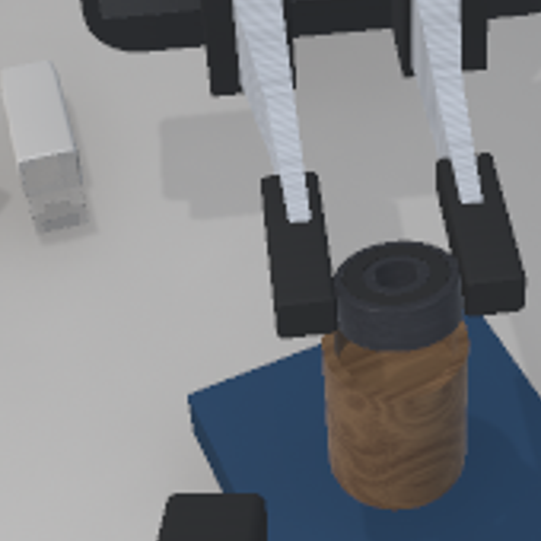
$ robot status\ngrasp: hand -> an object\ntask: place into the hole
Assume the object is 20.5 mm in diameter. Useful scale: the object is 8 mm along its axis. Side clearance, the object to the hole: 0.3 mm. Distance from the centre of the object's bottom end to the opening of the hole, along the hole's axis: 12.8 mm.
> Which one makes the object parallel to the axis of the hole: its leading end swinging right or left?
left
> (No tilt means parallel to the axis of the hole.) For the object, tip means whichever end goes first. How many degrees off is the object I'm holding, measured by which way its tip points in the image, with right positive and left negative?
4°
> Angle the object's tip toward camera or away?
away
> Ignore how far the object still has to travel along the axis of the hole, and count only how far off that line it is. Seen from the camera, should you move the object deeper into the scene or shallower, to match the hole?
Deeper
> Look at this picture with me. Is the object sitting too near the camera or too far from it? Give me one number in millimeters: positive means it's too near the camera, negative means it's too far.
+5.3 mm
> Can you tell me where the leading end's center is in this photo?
(400, 314)
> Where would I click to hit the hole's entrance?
(395, 340)
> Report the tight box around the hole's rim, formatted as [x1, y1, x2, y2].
[333, 294, 456, 389]
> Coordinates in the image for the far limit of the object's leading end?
(401, 279)
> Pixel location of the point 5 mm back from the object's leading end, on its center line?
(397, 288)
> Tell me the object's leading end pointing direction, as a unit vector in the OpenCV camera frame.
[0.08, 0.89, 0.45]
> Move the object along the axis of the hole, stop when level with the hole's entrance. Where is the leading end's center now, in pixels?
(401, 365)
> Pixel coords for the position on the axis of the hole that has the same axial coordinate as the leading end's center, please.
(394, 290)
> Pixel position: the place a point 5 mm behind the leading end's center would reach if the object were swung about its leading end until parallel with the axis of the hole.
(400, 293)
